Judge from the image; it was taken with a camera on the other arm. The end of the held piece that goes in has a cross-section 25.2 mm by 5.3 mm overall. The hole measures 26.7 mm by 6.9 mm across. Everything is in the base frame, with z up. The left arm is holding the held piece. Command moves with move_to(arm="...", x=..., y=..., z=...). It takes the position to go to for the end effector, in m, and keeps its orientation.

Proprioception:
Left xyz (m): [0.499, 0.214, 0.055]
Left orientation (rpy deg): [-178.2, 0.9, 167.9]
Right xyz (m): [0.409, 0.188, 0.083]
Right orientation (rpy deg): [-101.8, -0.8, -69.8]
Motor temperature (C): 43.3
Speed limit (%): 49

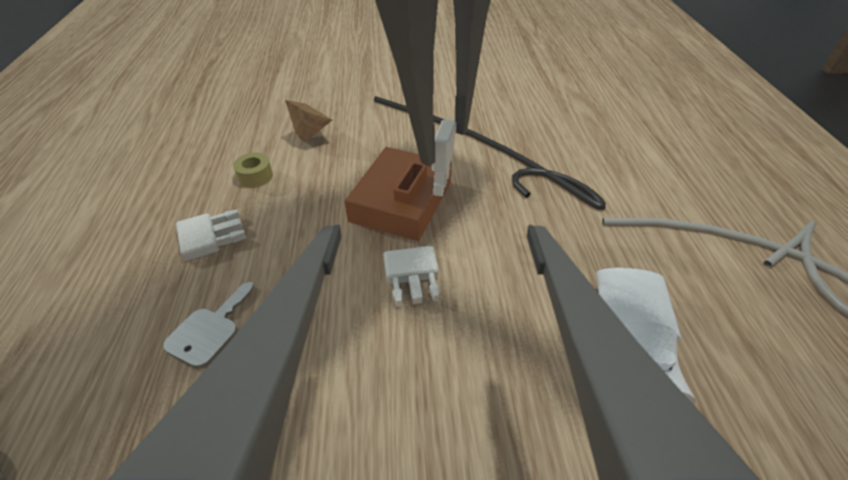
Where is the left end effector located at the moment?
[0.499, 0.214, 0.055]
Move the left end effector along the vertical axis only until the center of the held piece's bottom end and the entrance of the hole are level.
move_to(arm="left", x=0.499, y=0.214, z=0.052)
